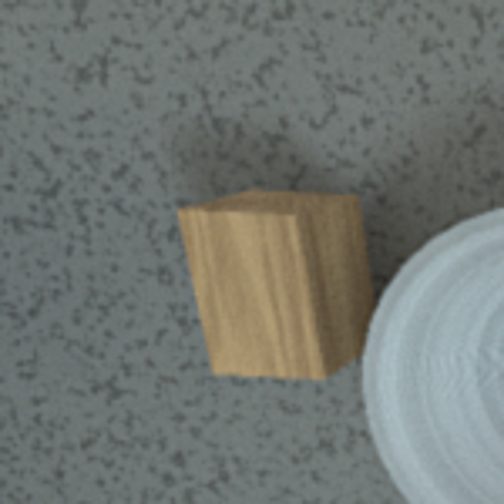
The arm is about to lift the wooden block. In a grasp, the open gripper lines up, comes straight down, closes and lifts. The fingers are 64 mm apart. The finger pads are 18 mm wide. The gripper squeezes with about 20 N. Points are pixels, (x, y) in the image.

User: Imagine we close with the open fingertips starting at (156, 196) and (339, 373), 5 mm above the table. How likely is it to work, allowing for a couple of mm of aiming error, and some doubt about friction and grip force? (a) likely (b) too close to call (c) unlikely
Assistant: c
